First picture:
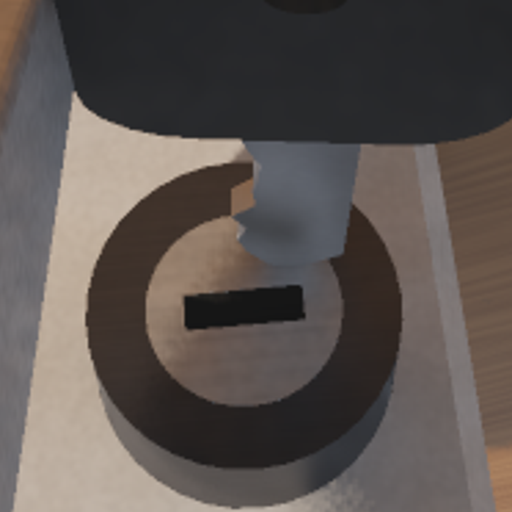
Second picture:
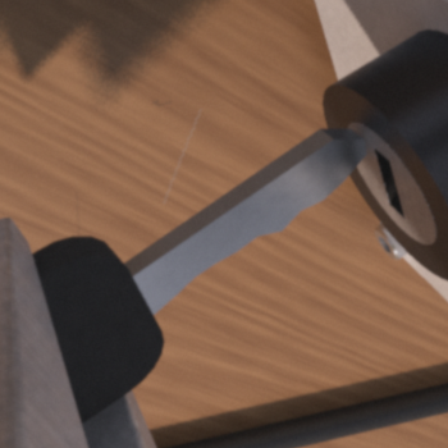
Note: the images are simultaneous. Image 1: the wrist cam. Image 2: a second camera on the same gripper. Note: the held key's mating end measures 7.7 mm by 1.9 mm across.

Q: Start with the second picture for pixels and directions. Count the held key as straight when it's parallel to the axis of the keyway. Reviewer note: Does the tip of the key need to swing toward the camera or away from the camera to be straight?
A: The tip needs to swing 4° toward the camera.
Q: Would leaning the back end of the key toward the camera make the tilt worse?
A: Yes
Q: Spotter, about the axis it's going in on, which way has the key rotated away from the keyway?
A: Clockwise
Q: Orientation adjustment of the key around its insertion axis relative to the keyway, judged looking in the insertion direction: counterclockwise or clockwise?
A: counterclockwise
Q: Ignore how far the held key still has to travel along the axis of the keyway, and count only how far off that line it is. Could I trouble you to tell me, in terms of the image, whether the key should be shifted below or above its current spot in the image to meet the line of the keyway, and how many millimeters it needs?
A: Below, 5 mm
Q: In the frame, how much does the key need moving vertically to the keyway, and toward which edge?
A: 5 mm, toward the bottom edge
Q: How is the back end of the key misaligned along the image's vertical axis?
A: Tilted down
